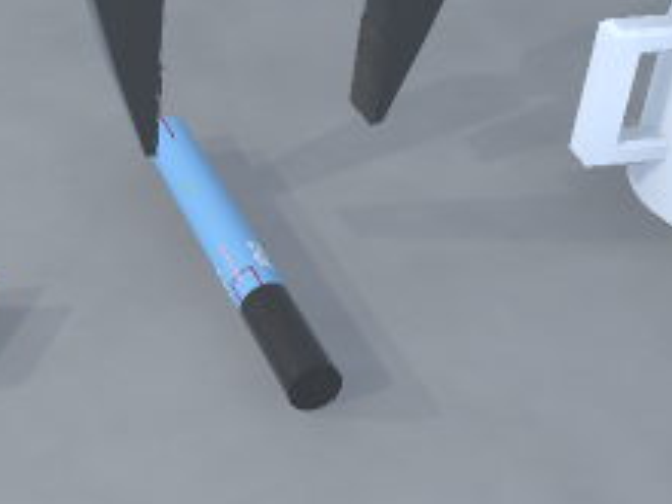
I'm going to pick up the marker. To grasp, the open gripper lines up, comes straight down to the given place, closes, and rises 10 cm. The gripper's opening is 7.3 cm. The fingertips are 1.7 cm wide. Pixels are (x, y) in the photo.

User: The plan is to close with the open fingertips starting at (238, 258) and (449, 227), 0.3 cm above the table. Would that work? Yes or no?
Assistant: No
